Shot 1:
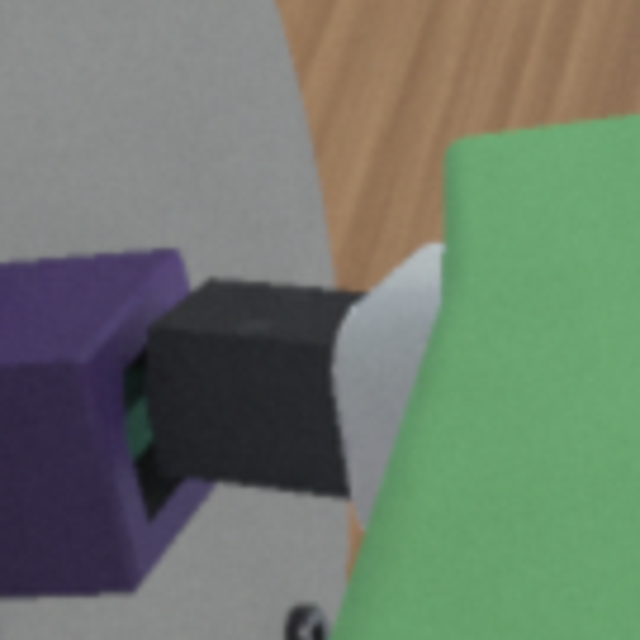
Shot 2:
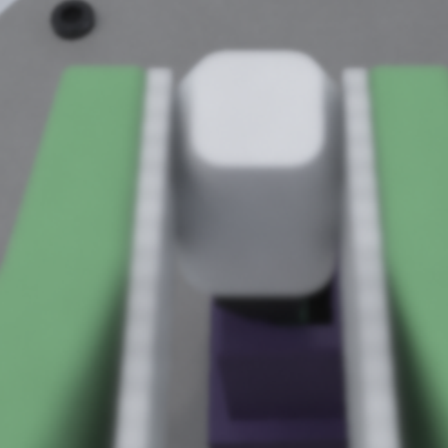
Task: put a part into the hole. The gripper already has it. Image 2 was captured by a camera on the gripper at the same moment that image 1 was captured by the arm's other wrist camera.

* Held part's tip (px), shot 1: (187, 369)
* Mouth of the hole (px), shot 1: (163, 415)
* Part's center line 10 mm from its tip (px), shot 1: (363, 388)
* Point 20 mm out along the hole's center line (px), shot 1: (542, 391)
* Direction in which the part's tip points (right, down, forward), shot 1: [-0.87, -0.02, 0.49]
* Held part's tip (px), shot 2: (257, 275)
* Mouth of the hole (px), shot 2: (288, 283)
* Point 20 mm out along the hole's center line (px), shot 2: (271, 157)
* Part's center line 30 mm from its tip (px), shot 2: (257, 136)
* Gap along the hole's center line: 2.1 mm
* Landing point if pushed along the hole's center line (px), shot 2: (259, 287)
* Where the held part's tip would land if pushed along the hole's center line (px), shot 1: (148, 372)
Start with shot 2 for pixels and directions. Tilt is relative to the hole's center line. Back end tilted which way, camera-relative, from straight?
Toward the camera.
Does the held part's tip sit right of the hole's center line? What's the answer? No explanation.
No
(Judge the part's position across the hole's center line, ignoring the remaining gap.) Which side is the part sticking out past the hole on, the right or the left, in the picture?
left
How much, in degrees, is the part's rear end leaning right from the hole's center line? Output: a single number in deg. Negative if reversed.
3.2
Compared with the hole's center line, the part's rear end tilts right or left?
Right
